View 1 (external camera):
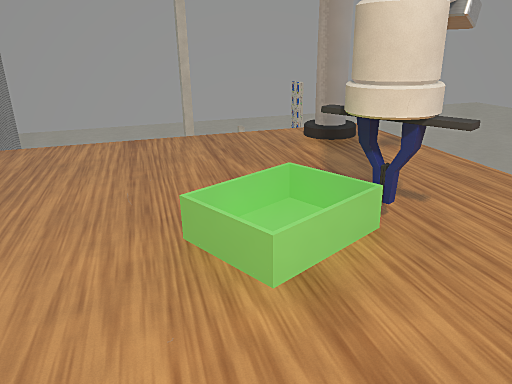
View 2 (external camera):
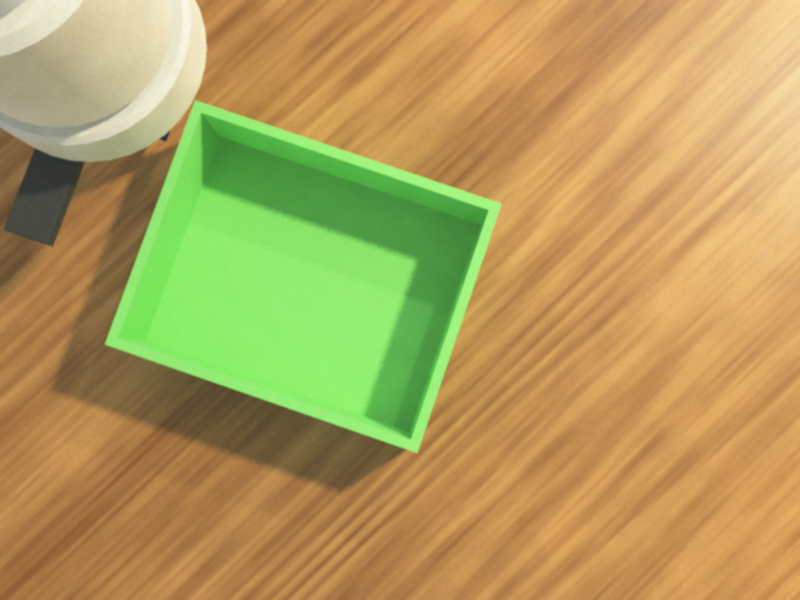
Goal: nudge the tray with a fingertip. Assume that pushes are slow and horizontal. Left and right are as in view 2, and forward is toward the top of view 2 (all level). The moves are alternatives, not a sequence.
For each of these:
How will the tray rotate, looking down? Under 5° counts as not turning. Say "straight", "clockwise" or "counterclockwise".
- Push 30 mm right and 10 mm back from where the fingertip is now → clockwise
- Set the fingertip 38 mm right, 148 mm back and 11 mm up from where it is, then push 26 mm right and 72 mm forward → straight
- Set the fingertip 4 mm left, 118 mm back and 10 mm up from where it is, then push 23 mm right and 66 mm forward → clockwise
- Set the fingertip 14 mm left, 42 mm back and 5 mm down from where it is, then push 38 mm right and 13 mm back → straight
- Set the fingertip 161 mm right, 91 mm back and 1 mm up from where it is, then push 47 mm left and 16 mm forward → straight
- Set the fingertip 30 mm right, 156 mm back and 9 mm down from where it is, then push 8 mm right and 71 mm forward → clockwise
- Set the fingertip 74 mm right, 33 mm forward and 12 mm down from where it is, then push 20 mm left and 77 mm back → counterclockwise
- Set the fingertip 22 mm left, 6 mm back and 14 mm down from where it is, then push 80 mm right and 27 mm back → clockwise
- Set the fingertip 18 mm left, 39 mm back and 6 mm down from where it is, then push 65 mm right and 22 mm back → straight
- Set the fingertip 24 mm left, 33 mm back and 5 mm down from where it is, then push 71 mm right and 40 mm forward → clockwise
